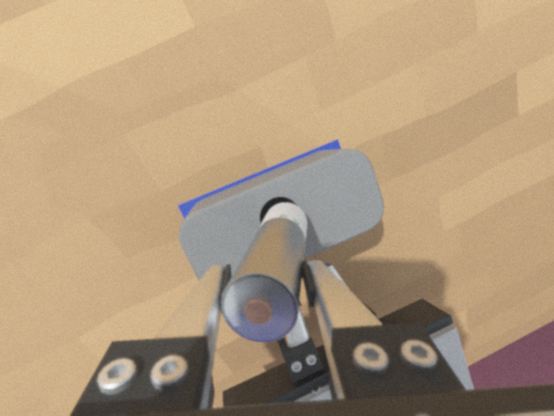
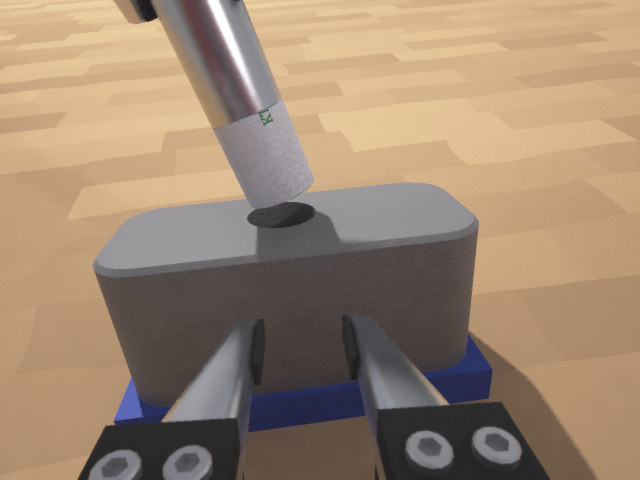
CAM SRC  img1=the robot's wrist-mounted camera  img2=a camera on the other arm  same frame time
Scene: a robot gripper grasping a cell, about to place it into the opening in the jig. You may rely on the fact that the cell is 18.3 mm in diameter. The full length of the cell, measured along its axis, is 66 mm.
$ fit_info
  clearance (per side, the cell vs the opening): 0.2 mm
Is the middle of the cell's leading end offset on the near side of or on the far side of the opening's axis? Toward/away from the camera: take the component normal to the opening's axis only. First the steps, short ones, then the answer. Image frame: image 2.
Image 2: tip at (282, 192), opening at (281, 214)
Image 1: tip at (286, 222), opening at (280, 217)
Let g be the gap along the axis, d the offset away from image 2's camera, and s the offset to the right in image 2
s ≈ 0.9 mm
In image 2 it looks 5.7 mm out along the axis: 0.93 g + 0.36 d = 5.7
In image 1 it looks 3.5 mm out along the axis: 0.25 g - 0.93 d + 0.26 s = 3.5
Solving: g = 6.8 mm, d = -1.7 mm
Answer: near side
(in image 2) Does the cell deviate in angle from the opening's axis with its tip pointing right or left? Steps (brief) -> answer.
Tip at (282, 192)
30 mm back along its center line: (231, 77)
If it were straight, that would be at (267, 68)
The difference has a component of 37.2 px left
At about 4.35 px/mm, that's 37.2 / 4.35 = 8.6 mm
Its tail end leans asin(8.6 / 30) = 17° that way, so its tip points right
Answer: right
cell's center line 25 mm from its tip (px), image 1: (279, 244)
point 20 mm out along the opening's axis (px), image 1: (288, 227)
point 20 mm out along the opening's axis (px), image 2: (272, 140)
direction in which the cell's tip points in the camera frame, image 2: [0.35, 0.83, 0.43]
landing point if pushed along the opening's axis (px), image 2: (285, 216)
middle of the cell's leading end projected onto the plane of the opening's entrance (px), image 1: (283, 219)
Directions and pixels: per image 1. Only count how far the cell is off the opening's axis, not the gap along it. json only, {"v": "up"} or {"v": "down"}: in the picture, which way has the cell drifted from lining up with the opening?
{"v": "down"}
